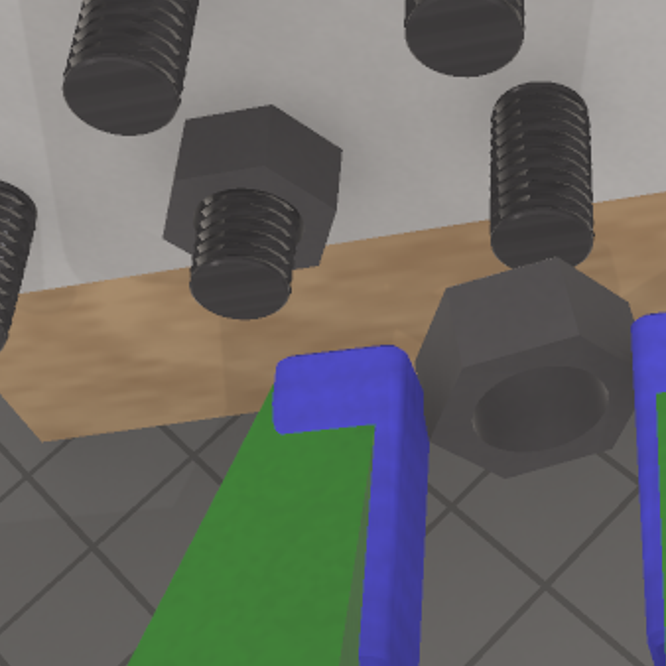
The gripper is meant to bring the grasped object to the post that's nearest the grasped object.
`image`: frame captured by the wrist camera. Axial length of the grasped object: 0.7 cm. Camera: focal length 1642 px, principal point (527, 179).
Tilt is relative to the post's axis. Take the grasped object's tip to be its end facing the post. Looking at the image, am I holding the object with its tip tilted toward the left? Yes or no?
Yes

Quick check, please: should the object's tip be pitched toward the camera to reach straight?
Yes

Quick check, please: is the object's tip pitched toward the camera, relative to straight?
No

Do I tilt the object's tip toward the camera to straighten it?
Yes.

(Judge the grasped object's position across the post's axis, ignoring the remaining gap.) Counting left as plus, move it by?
-1.5 mm

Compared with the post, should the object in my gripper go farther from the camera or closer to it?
It should go farther from the camera.

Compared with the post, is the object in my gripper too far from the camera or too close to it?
It's too close to the camera.

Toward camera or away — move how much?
6.7 mm away from the camera.
